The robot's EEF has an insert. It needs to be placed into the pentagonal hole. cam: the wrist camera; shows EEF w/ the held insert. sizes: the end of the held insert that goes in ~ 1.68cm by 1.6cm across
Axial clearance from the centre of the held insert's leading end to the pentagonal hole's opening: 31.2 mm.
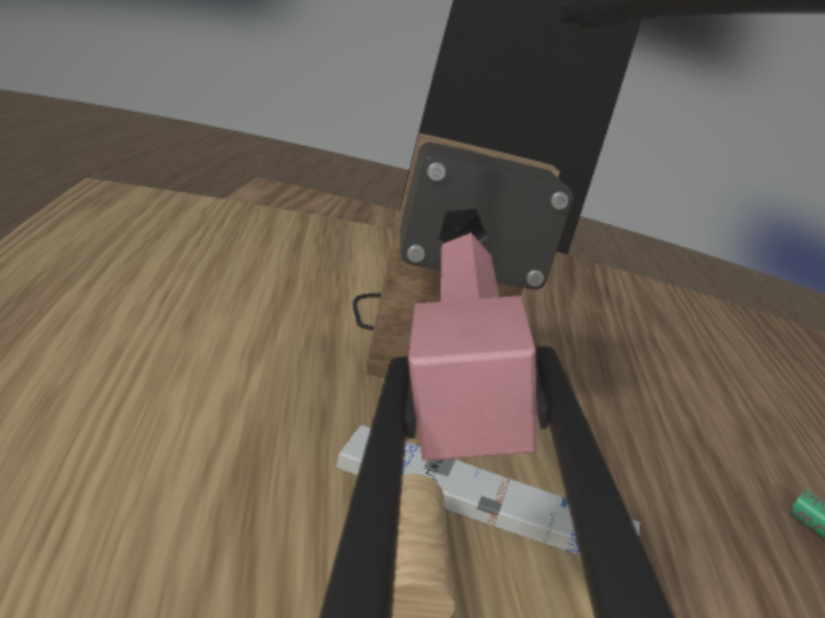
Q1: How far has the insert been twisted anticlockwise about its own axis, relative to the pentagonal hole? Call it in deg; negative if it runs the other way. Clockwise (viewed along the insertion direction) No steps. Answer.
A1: 19

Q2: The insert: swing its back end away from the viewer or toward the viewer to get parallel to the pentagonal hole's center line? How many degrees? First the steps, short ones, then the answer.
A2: Tip at (464, 256)
50 mm back along its center line: (469, 316)
If it were straight, that would be at (485, 321)
The difference has a component of 9.1 px toward the viewer
At about 3.35 px/mm, that's 9.1 / 3.35 = 2.7 mm
Its back end leans asin(2.7 / 50) = 3° that way, so its tip points away from the viewer
So: 3° away

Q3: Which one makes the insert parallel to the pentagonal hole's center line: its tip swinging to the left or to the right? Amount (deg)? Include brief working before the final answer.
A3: Tip at (464, 256)
50 mm back along its center line: (469, 316)
If it were straight, that would be at (485, 321)
The difference has a component of 13.8 px to the left
At about 3.75 px/mm, that's 13.8 / 3.75 = 3.7 mm
Its back end leans asin(3.7 / 50) = 4° that way, so its tip points to the right
So: 4° left
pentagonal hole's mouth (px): (462, 230)
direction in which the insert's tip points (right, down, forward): [-0.04, -0.43, 0.90]
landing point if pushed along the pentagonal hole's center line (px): (455, 228)
